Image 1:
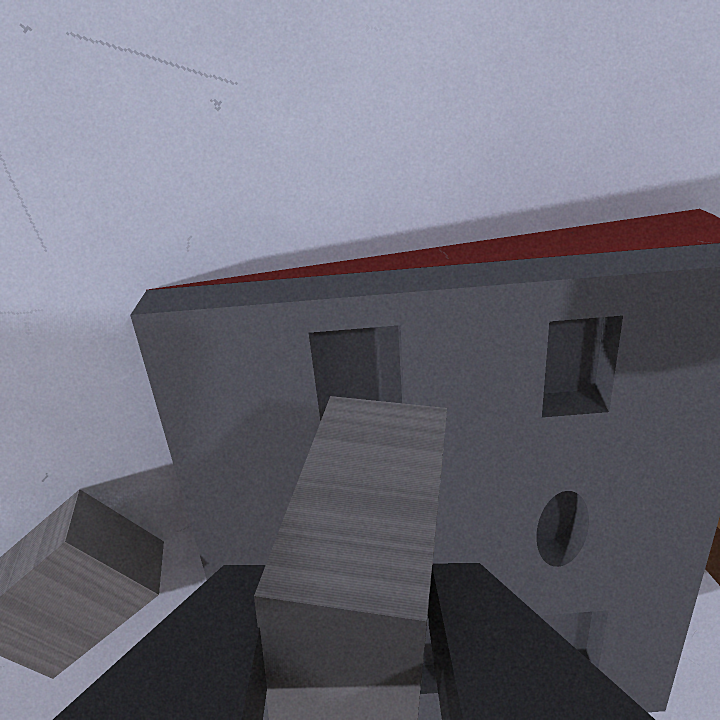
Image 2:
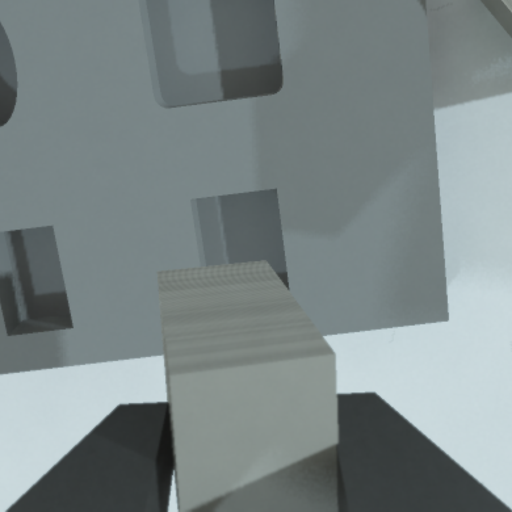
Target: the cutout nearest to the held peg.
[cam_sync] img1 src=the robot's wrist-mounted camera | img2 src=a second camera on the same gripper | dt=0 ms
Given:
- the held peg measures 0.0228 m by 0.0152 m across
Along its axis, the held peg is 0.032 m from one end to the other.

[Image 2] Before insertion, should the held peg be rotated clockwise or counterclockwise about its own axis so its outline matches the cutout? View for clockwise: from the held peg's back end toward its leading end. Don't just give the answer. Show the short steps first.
Across its leading end, its midline runs from (163, 349) to (269, 336)
Matched to the cutout, that would run from (163, 353) to (269, 332)
So it's rolled about 5° clockwise
=> counterclockwise
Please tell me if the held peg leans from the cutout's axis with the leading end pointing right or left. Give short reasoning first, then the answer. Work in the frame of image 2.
Leading end at (217, 343)
30 mm back along its center line: (256, 466)
If it were straight, that would be at (195, 477)
The difference has a component of 59.6 px right
At about 10.46 px/mm, that's 59.6 / 10.46 = 5.7 mm
Its back end leans asin(5.7 / 30) = 11° that way, so its leading end points left
=> left
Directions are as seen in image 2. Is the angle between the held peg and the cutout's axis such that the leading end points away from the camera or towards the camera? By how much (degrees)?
away, 3°
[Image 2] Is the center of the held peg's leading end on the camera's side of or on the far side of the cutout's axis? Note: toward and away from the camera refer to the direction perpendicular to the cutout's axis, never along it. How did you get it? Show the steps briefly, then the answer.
Image 2: leading end at (217, 343), cutout at (242, 255)
Image 1: leading end at (385, 470), cutout at (359, 386)
Let g be the gap along the axis, d the offset away from image 2's camera, and s the offset to the right in image 2
s ≈ -2.0 mm
In image 2 it looks 12.6 mm out along the axis: 0.29 g + 0.96 d + 0.03 s = 12.6
In image 1 it looks 11.7 mm out along the axis: 0.53 g - 0.82 d - 0.19 s = 11.7
Solving: g = 28.5 mm, d = 4.6 mm
=> far side
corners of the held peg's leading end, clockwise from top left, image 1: (330, 396), (447, 407), (435, 536), (333, 523)
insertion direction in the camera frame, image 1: [-0.03, -0.50, 0.86]
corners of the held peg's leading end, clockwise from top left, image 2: (156, 271), (266, 260), (272, 409), (168, 424)
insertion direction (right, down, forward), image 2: [0.00, -0.20, 0.98]
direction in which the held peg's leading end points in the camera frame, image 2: [-0.20, -0.17, 0.97]
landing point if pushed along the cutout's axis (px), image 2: (227, 278)
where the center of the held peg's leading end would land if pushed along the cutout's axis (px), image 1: (376, 366)
